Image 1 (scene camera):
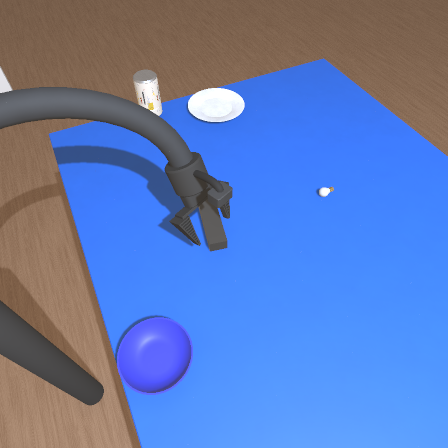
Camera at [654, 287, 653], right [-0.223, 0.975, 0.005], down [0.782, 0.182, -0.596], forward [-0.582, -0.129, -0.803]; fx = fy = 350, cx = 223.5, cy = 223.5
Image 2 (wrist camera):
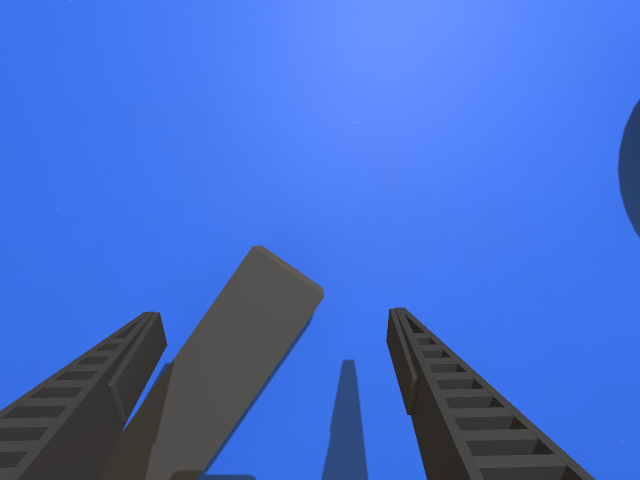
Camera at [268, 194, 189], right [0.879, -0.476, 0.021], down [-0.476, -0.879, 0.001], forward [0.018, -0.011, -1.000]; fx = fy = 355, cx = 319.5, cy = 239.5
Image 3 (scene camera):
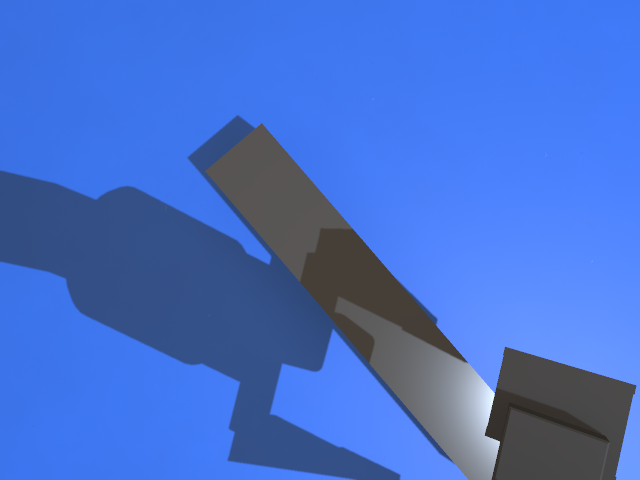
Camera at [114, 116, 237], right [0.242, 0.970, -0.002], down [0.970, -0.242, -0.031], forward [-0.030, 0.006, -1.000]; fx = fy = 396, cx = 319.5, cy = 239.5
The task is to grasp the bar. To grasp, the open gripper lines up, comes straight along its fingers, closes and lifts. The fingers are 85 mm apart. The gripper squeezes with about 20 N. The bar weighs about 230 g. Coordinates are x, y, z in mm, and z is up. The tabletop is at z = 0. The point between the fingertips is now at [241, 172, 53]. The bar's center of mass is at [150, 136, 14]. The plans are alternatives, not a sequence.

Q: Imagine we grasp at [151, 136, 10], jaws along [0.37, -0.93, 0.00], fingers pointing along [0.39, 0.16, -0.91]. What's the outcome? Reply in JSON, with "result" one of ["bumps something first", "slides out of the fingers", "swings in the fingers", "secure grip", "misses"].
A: {"result": "secure grip"}

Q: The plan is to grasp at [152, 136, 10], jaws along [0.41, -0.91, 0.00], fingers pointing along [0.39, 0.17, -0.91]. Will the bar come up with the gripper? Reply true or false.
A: true

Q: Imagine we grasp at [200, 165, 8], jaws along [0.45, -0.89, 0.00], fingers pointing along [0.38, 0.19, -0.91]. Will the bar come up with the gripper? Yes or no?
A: Yes

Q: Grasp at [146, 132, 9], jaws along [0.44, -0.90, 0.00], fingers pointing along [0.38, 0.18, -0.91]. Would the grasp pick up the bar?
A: Yes.

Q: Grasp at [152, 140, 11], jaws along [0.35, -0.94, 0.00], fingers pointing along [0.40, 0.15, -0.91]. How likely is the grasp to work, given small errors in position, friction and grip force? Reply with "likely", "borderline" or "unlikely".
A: likely

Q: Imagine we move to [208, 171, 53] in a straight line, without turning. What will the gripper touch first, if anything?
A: Nothing

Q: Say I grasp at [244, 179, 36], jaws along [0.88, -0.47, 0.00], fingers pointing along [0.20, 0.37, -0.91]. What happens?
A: The fingers miss it, and close on air.

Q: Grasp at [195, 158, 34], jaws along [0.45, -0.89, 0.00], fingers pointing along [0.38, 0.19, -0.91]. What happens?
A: The fingers miss it, and close on air.

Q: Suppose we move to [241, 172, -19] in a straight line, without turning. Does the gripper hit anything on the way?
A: Yes

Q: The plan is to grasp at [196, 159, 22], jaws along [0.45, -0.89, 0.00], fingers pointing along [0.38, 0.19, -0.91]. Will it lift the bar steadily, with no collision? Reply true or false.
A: true
